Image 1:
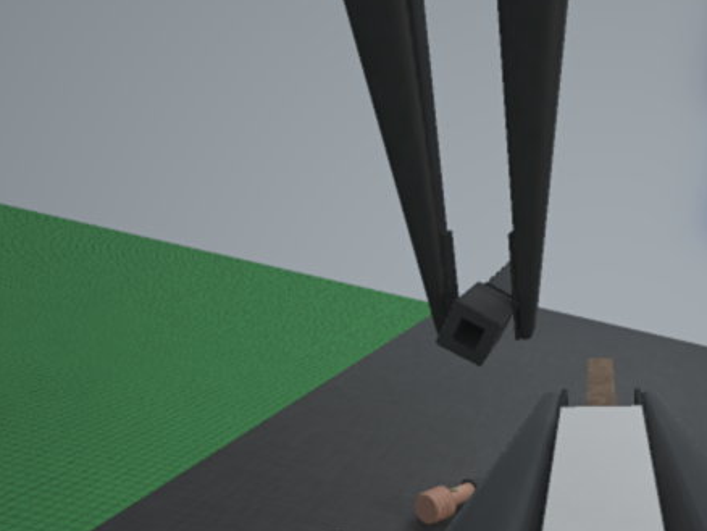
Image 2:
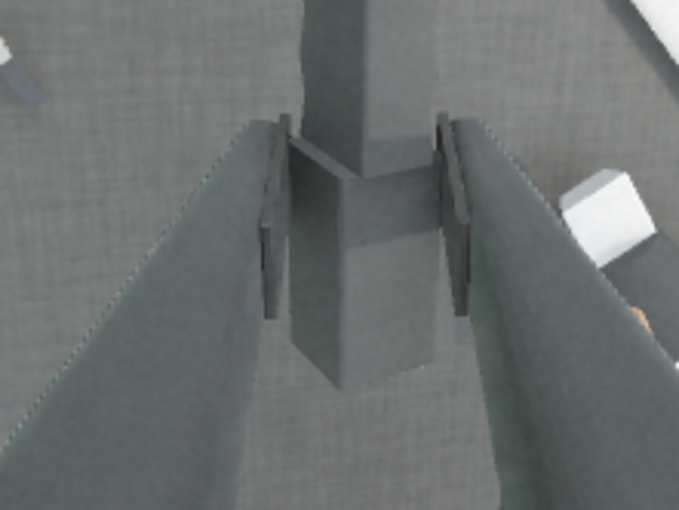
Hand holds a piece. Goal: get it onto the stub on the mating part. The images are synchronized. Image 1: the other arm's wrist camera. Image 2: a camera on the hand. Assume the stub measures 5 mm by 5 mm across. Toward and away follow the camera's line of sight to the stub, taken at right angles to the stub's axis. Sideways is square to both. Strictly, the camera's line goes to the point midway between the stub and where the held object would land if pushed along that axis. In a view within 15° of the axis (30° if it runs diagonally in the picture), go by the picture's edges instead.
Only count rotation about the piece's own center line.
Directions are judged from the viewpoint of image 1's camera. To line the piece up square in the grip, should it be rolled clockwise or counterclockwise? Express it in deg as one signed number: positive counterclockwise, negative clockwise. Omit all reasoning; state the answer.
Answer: 30
